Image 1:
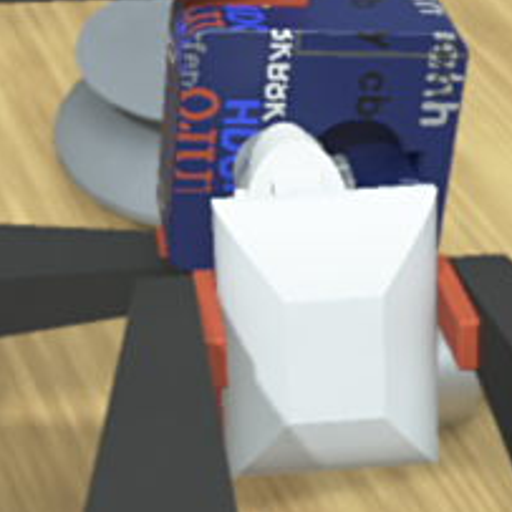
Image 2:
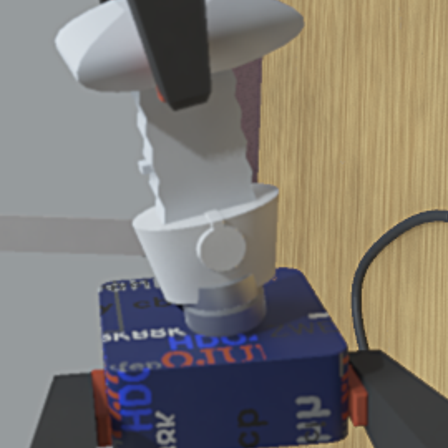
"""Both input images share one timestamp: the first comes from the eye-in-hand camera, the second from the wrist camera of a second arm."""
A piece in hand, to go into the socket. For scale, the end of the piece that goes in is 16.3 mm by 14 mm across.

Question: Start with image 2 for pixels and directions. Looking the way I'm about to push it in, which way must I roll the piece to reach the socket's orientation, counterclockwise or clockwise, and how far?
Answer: Clockwise, 6°.
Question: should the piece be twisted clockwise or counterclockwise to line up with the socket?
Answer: clockwise
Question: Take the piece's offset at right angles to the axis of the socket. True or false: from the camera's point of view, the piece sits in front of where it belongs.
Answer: True
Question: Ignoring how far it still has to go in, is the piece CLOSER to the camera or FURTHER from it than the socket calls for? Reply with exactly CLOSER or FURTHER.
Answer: CLOSER
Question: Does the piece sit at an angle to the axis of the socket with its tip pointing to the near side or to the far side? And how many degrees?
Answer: Far side, 5 degrees
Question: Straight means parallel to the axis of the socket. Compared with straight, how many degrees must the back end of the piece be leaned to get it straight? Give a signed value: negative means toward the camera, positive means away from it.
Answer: +5°
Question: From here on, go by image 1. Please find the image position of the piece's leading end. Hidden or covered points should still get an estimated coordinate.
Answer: (280, 170)
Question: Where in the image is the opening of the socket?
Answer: (355, 168)
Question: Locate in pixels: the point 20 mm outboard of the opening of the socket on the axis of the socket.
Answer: (386, 241)
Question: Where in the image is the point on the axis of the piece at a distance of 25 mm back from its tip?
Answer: (300, 241)
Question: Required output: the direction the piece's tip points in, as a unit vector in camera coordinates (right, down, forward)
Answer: [-0.04, -0.28, 0.96]
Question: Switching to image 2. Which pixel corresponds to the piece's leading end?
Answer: (226, 317)
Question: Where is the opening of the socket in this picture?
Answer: (218, 299)
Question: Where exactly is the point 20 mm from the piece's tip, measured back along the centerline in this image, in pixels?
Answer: (207, 213)
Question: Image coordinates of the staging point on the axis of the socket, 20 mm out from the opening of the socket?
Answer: (214, 195)
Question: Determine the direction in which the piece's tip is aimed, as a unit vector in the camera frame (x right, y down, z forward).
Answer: [0.20, 0.92, 0.35]
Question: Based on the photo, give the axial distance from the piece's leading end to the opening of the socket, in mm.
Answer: 1.2 mm
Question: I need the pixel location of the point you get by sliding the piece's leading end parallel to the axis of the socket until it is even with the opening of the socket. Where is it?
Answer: (227, 324)
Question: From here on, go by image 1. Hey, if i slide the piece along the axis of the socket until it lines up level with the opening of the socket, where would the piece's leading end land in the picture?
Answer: (278, 166)
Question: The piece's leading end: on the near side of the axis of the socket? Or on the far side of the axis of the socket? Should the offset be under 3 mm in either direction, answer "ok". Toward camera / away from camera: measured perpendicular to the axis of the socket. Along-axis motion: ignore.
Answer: Near side
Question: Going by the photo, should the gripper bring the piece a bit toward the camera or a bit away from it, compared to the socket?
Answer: A bit away from the camera, 4.7 mm.
